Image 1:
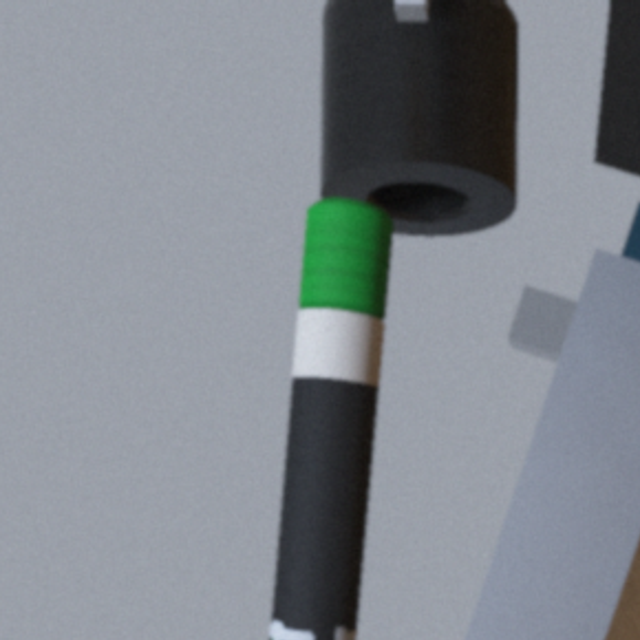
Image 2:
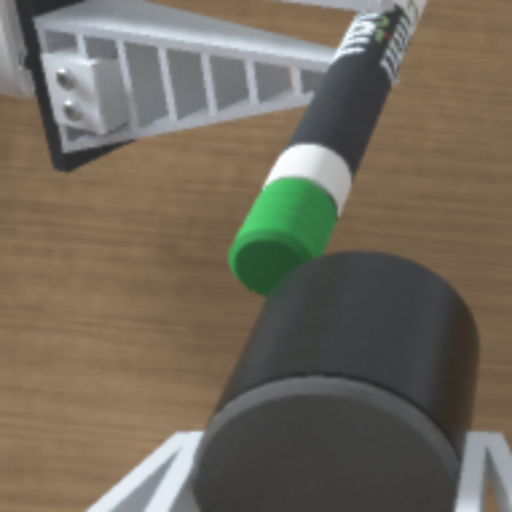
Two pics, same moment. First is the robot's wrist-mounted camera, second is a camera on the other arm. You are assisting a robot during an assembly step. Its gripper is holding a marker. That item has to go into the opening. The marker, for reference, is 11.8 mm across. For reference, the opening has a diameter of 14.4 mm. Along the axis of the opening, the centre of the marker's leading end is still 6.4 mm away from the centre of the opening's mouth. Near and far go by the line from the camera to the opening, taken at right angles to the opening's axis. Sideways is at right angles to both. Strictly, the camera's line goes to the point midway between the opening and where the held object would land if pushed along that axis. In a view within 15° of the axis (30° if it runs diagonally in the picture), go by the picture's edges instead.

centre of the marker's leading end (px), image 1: x=351, y=210
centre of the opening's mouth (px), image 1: x=419, y=203
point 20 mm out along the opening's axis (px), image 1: x=418, y=334
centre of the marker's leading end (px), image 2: x=270, y=268
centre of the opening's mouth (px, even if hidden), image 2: x=368, y=346
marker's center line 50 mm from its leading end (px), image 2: x=350, y=98
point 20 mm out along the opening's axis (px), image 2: x=391, y=266
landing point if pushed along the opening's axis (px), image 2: x=257, y=295
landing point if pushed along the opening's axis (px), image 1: x=352, y=163
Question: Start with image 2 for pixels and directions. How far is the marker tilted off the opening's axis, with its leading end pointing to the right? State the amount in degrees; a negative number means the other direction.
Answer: 0
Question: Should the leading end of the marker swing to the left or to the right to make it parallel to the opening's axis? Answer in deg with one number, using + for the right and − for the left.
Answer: 0
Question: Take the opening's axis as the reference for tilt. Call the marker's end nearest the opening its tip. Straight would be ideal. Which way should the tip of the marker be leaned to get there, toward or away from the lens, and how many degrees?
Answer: Toward the lens, 5°
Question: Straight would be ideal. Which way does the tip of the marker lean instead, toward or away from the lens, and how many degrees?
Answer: Away from the lens, 5°
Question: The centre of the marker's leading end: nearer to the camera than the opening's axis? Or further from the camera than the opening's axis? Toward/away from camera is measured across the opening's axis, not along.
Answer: nearer
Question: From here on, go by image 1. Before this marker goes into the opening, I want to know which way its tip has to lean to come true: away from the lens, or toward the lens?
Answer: Away from the lens
